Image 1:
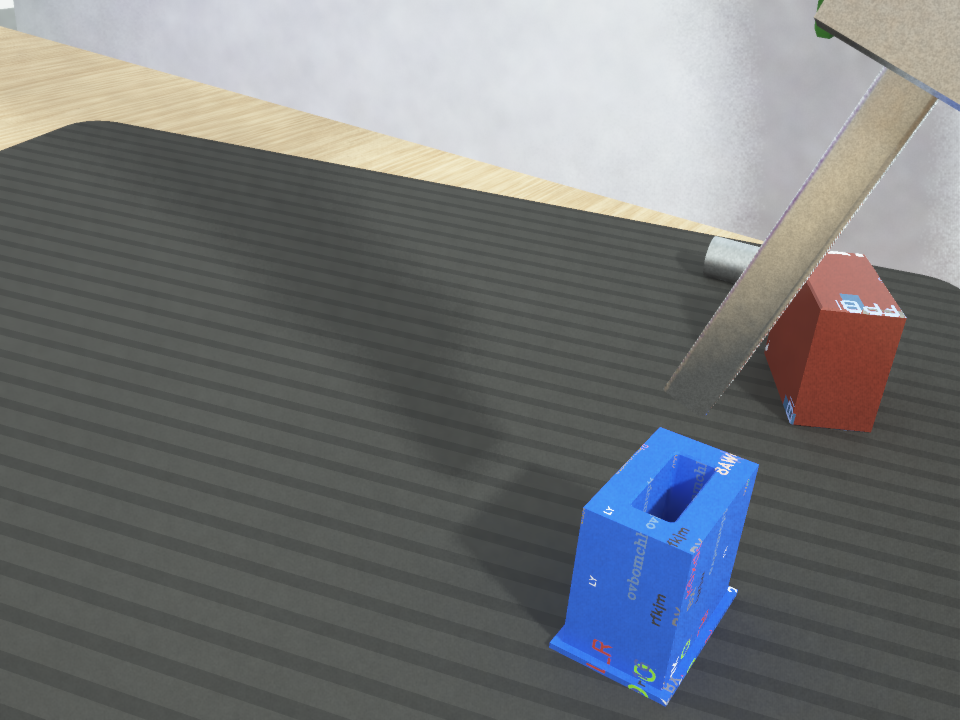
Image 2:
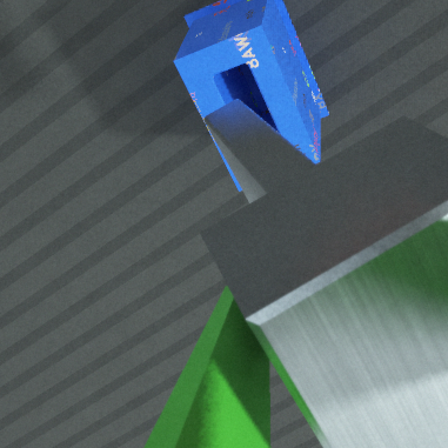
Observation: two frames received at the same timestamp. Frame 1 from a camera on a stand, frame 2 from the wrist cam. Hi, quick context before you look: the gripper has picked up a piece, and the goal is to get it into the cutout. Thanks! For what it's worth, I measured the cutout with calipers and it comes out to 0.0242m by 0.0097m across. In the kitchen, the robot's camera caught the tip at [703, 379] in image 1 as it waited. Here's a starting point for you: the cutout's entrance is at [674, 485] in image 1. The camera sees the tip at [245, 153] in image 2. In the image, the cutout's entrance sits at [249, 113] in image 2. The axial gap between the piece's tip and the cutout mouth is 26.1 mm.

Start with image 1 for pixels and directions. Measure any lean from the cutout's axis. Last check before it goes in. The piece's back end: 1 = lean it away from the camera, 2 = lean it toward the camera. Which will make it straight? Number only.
1
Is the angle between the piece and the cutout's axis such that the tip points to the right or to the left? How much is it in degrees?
left, 20°
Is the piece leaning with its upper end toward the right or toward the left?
Its upper end is leaning toward the right.
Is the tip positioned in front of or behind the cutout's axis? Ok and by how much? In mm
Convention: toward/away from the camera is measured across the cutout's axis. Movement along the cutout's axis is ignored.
0 mm
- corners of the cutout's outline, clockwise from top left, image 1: [676, 451], [717, 467], [673, 522], [629, 504]
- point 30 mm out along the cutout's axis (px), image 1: [700, 360]
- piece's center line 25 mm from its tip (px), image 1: [772, 282]
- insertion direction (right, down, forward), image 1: [-0.08, 0.87, 0.48]
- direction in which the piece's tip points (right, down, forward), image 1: [-0.38, 0.72, 0.58]
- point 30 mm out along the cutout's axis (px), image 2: [239, 162]
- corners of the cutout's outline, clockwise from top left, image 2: [211, 76], [246, 62], [285, 148], [251, 160]
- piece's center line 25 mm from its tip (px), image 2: [273, 183]
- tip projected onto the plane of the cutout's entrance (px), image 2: [253, 111]
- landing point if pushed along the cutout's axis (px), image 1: [680, 487]
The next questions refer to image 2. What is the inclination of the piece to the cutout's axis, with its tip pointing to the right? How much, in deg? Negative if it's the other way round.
-15
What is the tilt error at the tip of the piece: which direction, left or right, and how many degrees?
Left, 15°
